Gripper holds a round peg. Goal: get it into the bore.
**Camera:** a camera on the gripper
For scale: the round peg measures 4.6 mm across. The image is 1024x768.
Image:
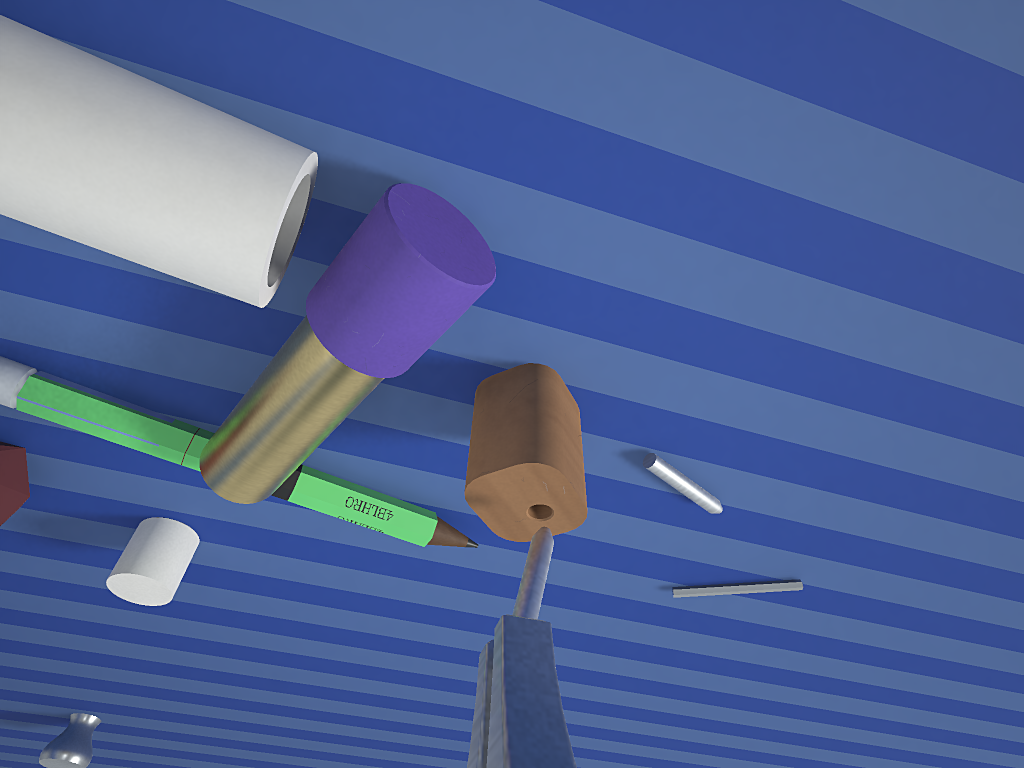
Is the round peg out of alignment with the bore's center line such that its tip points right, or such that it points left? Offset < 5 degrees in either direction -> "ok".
Right

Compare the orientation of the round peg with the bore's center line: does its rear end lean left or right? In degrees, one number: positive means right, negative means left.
-11

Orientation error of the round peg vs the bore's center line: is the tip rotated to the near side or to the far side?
Far side

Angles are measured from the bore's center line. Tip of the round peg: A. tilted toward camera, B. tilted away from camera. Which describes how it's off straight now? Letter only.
B

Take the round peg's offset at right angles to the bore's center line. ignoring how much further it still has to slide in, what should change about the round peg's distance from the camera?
make it farther

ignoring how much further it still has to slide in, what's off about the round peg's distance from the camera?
it's too close

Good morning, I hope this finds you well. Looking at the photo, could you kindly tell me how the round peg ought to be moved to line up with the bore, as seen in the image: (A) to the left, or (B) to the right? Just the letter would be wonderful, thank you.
A

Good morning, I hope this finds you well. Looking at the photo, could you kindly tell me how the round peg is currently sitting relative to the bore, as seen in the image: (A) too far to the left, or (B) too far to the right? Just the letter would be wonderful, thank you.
B
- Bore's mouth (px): (540, 512)
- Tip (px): (545, 530)
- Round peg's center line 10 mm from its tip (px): (535, 570)
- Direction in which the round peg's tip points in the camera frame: [0.22, -0.58, 0.78]
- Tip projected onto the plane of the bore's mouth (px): (545, 504)
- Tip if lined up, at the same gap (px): (540, 538)
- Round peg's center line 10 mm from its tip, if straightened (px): (546, 574)
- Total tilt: 12 degrees
